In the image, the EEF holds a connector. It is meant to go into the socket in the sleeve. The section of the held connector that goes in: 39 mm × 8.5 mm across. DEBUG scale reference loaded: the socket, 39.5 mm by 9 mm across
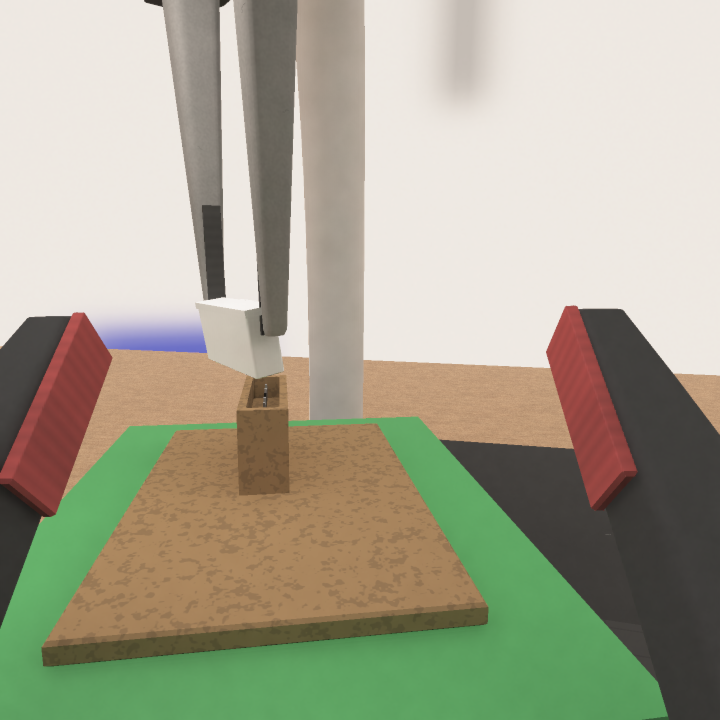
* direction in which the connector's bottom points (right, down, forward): [0.12, 0.96, 0.25]
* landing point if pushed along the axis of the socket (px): (244, 393)
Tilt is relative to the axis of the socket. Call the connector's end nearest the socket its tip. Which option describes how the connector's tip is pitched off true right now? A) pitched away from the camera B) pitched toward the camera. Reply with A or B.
A
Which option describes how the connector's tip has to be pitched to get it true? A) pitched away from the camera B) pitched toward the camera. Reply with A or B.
B
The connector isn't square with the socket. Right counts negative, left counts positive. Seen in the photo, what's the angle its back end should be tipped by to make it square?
-8°
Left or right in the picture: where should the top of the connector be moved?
Right
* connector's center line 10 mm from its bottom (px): (237, 332)
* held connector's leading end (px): (243, 364)
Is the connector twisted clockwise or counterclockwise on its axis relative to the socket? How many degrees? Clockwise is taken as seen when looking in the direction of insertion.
26° counterclockwise
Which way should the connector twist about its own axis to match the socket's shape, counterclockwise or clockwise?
clockwise
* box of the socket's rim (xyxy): [245, 376, 279, 408]
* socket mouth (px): (264, 390)
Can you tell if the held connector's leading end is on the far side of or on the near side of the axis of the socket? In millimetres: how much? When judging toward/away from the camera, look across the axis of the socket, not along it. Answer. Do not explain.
3 mm to the near side
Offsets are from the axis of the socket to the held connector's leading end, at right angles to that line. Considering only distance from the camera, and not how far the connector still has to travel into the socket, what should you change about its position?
Move it farther from the camera
